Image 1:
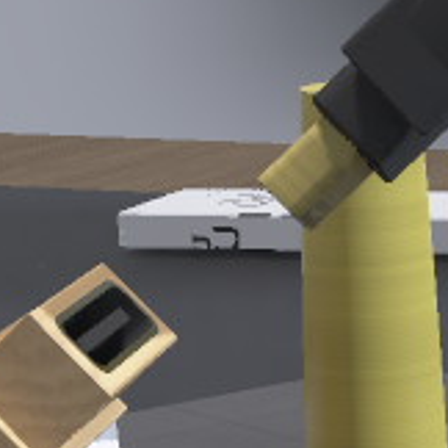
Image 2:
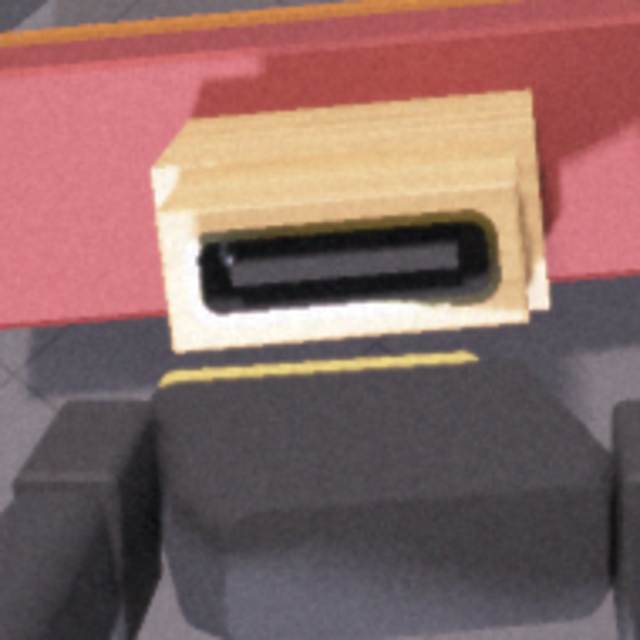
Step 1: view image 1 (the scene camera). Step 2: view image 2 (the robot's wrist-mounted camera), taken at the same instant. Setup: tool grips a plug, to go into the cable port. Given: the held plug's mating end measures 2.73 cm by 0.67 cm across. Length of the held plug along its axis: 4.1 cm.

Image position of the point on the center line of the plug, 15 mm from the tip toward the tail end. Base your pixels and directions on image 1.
[372, 123]

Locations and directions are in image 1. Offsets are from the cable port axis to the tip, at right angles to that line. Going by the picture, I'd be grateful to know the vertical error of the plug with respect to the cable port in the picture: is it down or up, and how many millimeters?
Down, 5 mm

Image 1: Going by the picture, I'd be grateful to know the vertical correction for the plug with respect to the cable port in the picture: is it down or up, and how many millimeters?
Up, 5 mm

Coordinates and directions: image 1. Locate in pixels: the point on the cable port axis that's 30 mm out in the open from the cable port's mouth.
[276, 162]

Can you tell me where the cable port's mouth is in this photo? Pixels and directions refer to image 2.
[343, 268]

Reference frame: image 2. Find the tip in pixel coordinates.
[322, 399]

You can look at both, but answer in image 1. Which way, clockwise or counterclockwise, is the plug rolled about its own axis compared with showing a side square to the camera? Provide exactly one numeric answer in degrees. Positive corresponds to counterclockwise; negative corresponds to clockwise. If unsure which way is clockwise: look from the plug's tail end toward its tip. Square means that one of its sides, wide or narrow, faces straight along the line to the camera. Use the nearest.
-6

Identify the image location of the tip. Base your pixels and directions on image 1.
[284, 206]

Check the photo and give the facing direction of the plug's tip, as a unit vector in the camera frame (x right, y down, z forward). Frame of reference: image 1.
[-0.71, 0.70, -0.10]

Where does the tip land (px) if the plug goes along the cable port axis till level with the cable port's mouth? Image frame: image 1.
[133, 352]

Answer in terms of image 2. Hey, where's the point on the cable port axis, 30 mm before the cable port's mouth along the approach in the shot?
[317, 357]

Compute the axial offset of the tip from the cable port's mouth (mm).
27 mm

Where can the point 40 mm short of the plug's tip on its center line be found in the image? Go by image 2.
[417, 561]

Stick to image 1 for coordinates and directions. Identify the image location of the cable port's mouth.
[108, 325]

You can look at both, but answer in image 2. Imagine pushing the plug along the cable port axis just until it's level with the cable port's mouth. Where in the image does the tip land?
[344, 314]

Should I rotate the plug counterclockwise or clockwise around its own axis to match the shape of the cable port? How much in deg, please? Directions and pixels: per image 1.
Counterclockwise, 5 deg

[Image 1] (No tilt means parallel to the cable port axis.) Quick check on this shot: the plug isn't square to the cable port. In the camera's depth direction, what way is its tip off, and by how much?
Toward the camera, 14°

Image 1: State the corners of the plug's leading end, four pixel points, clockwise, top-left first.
[255, 178], [275, 195], [311, 233], [294, 218]
